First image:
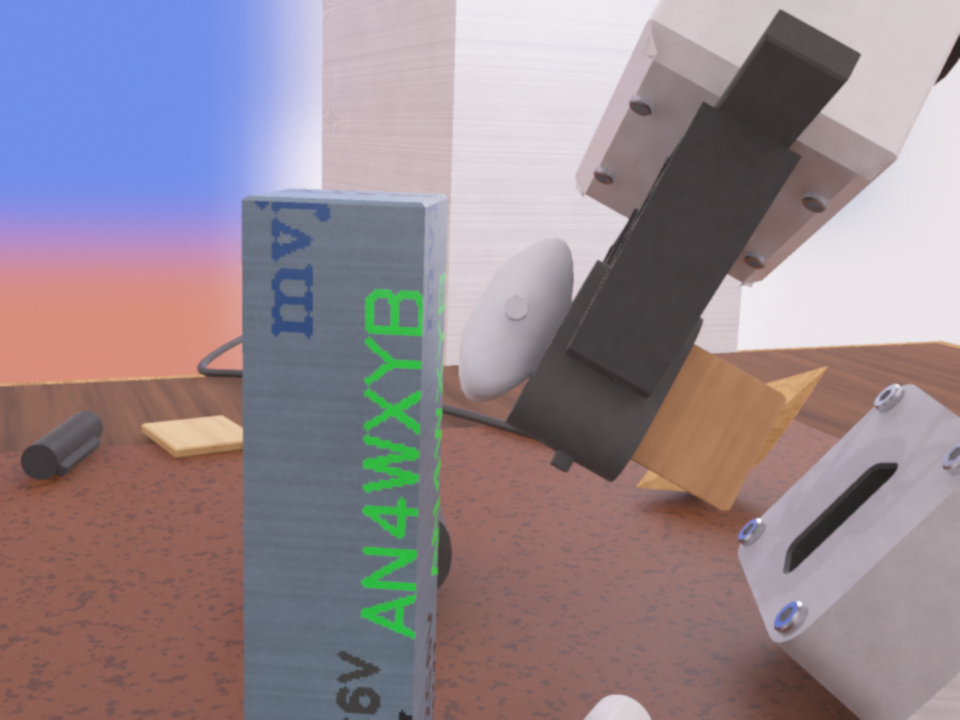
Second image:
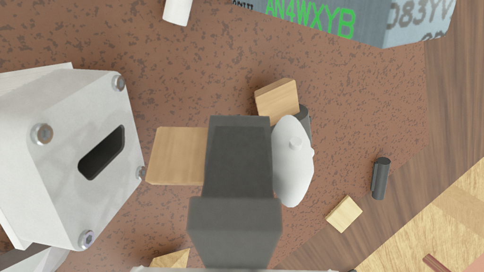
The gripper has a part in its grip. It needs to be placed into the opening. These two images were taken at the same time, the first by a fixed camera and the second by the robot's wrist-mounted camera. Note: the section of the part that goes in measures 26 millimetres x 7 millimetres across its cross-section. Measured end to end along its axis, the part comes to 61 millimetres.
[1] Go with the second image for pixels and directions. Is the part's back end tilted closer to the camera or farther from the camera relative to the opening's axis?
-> farther
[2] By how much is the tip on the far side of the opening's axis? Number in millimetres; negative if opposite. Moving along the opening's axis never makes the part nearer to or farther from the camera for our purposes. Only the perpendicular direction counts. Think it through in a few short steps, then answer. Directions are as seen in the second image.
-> The second image: tip at (153, 156), opening at (105, 152)
The first image: tip at (753, 455), opening at (836, 514)
Let g be the gap along the axis, d the offset away from the second image's camera, and s the offset downward in the second image
s ≈ -0.6 mm
In the second image it looks 17.4 mm out along the axis: 0.81 g + 0.58 d = 17.4
In the first image it looks 2.5 mm across the axis (down is positive): 0.73 d - 0.68 s = 2.5
Solving: g = 19.4 mm, d = 2.9 mm
So: 2.9
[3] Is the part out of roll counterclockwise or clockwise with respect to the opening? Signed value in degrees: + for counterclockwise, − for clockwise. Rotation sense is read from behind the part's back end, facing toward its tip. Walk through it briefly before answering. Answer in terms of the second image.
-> Across its tip, its midline runs from (147, 183) to (158, 133)
Matched to the opening, that would run from (145, 176) to (160, 140)
So it's rolled about 20° counterclockwise
So: 20
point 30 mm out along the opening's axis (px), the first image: (724, 411)
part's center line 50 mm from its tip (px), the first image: (530, 329)
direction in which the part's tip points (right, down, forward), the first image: [0.87, 0.49, -0.03]
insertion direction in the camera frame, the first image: [0.74, 0.67, 0.07]
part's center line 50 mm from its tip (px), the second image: (280, 159)
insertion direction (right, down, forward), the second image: [-0.97, -0.09, 0.23]
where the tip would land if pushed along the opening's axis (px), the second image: (110, 151)
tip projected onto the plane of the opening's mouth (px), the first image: (825, 521)
